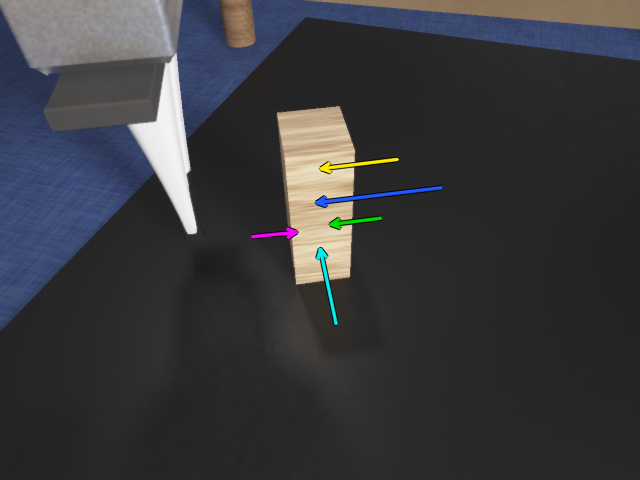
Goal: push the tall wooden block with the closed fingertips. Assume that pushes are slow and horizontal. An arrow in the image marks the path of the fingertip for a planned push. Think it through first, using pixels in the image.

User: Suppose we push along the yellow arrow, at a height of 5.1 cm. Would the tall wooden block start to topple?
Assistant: Center of mass: [316, 201]
Path: [397, 159] to [321, 168]
The push is 5.1 cm up, and the edge of the base is 1.2 cm past the center of mass.
Tipping takes table friction over about 0.2, and most tables have more.
Answer: Yes.
